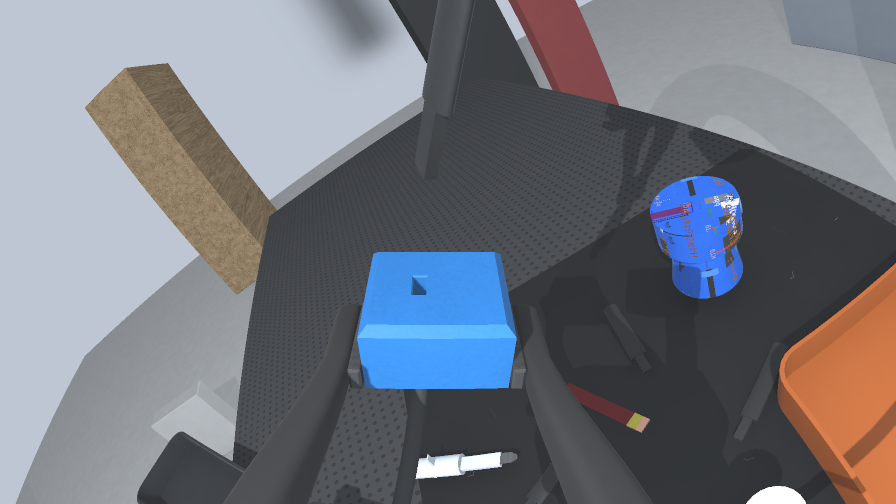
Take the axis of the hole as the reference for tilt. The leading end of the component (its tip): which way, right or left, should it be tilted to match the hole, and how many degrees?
Right, 8.5°
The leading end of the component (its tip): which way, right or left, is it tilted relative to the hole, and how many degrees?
Left, 8.5°
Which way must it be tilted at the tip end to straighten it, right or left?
right
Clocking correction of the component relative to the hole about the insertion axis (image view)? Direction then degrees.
CW 20.0 deg
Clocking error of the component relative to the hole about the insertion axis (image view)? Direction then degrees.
CCW 20.0 deg
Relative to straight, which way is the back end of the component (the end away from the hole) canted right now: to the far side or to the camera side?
Camera side
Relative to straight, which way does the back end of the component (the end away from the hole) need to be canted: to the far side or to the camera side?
Far side
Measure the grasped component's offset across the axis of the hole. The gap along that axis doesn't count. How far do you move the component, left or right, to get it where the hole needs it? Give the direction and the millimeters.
1.4 mm left
